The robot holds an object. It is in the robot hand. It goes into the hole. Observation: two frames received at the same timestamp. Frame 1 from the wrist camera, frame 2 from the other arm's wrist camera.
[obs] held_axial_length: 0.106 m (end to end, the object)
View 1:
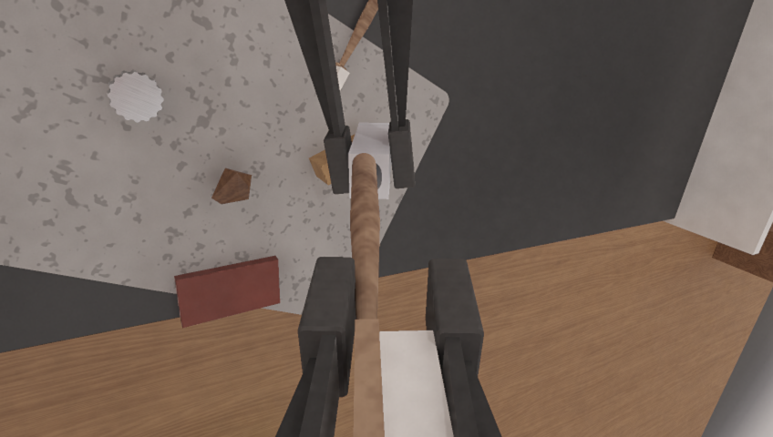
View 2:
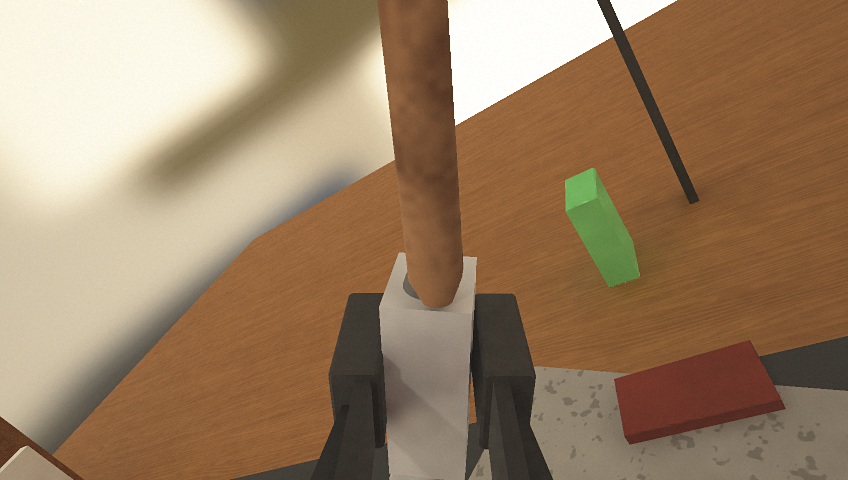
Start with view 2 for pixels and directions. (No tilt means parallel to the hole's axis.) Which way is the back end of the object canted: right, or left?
It's canted left.

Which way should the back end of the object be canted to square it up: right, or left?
It should be canted right.

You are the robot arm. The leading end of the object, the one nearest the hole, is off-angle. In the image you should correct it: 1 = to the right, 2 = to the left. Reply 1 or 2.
2

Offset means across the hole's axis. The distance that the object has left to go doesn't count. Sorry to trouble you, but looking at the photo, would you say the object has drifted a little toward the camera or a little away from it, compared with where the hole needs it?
toward

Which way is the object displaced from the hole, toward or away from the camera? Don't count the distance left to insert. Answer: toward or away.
toward

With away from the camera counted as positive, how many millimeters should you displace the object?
5.2 mm

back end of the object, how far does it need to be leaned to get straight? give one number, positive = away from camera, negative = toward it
-4°

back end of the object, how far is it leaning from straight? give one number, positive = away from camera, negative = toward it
+4°

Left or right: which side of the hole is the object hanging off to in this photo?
right
